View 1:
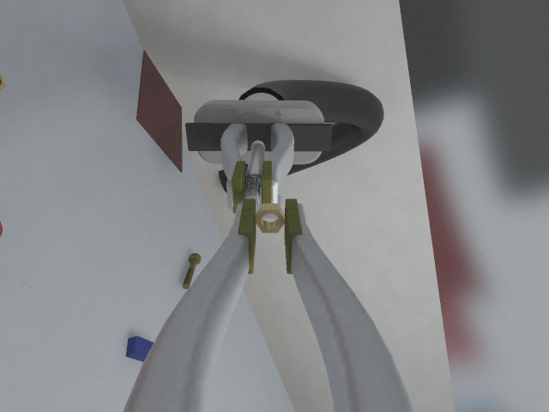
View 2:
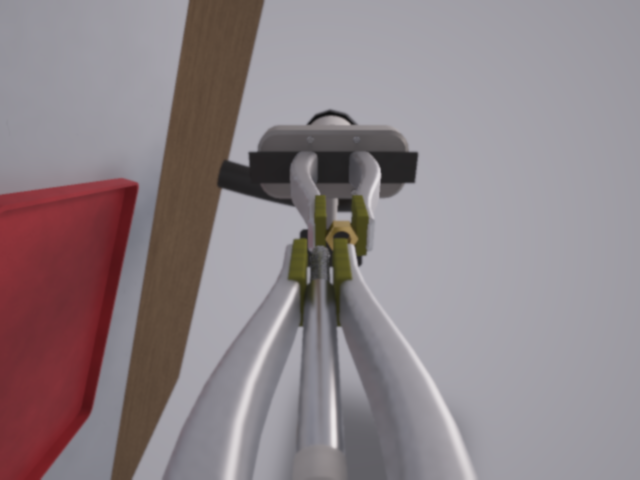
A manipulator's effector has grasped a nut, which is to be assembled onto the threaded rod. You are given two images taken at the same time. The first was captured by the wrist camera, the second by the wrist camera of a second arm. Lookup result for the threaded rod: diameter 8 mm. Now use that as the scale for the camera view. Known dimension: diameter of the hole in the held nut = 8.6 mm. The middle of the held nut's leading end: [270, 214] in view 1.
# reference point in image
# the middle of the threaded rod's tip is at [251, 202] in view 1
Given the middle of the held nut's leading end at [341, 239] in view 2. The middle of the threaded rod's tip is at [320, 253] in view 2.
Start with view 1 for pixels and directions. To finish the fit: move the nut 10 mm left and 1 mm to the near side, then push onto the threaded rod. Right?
Yes. It's already straight, so go ahead.
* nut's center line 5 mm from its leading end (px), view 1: [270, 219]
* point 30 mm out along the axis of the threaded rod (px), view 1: [247, 232]
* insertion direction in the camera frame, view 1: [-0.01, -0.46, 0.89]
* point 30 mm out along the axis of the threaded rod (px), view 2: [320, 225]
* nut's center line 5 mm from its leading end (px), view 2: [341, 234]
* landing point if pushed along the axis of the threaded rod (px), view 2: [343, 251]
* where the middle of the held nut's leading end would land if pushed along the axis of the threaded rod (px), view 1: [270, 204]

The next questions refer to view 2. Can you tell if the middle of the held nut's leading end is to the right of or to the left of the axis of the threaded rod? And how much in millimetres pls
right, 10 mm

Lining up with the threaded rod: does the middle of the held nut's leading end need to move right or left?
left
